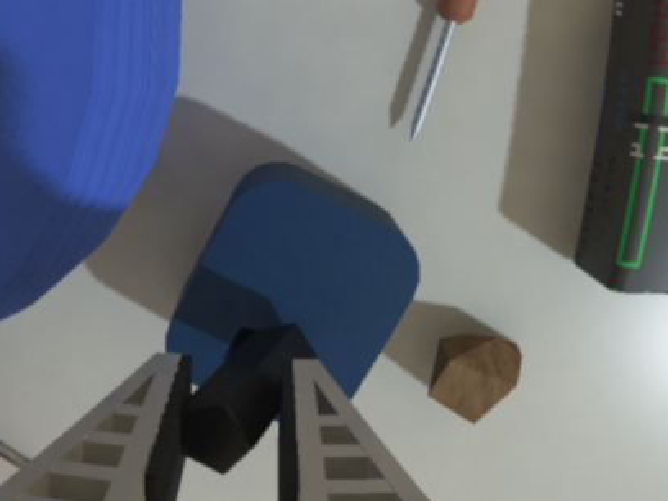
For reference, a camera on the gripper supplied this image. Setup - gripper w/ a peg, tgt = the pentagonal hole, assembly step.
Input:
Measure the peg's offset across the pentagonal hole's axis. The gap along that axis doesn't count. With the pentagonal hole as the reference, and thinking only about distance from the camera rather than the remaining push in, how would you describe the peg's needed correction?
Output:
Further from the camera
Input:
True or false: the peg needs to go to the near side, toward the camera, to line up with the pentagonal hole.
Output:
False
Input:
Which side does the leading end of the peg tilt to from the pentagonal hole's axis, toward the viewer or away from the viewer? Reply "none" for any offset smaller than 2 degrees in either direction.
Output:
Away
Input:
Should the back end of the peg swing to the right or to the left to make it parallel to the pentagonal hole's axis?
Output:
Right
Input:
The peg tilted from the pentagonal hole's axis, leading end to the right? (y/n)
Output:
Yes
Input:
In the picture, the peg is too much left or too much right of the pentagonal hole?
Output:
Too much right
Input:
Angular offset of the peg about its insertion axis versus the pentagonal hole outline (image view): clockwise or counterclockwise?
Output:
counterclockwise
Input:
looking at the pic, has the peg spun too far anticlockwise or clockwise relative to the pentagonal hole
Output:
anticlockwise
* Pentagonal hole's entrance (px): [256, 354]
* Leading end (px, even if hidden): [284, 350]
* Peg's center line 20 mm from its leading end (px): [251, 390]
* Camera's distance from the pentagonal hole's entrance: 14.9 cm
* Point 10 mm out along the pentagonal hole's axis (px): [255, 376]
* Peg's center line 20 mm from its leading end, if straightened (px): [285, 397]
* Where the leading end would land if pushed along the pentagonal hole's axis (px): [284, 341]
